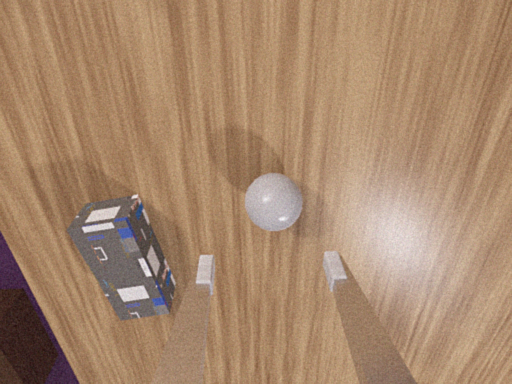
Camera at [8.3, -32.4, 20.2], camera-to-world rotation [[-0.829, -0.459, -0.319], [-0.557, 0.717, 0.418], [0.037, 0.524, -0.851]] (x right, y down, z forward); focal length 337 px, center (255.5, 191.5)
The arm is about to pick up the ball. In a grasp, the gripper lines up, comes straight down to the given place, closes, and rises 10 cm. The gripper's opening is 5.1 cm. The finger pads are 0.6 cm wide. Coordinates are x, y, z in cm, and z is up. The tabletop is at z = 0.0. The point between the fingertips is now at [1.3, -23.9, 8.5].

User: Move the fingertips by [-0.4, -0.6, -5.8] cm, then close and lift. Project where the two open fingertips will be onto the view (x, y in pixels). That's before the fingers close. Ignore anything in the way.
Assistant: [232, 190] and [315, 188]

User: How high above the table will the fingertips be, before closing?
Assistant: 2.7 cm

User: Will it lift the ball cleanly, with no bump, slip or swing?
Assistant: No.

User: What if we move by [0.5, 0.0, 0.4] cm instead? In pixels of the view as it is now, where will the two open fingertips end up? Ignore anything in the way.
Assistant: [203, 262] and [316, 259]

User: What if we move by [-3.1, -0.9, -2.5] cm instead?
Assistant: [275, 242] and [367, 239]

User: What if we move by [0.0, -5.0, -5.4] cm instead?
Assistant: [267, 133] and [361, 131]

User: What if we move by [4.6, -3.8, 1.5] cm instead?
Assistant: [149, 167] and [299, 163]
